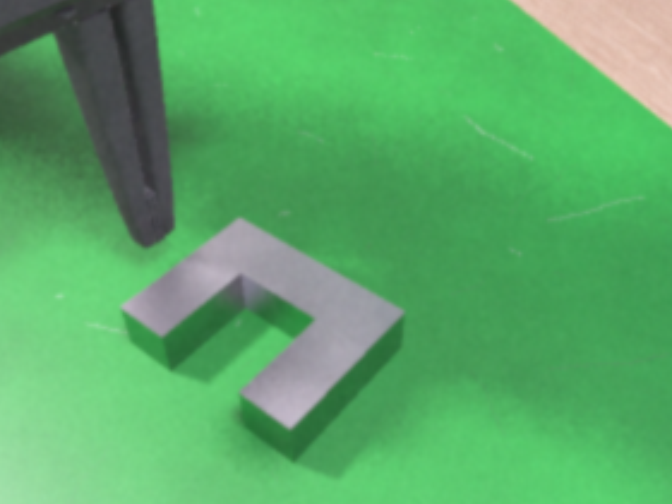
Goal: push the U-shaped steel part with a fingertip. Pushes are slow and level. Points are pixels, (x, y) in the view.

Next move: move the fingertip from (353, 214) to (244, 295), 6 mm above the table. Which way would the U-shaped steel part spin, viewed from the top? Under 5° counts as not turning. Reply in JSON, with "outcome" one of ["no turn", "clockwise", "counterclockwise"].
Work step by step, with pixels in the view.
In the view, it goes mostly left.
The center of mass is at (272, 320). Projected to the push's height, it's at (272, 326).
The push's line passes above the center of mass.
Pushing left, above the center of mass, turns it counterclockwise.
Answer: {"outcome": "counterclockwise"}
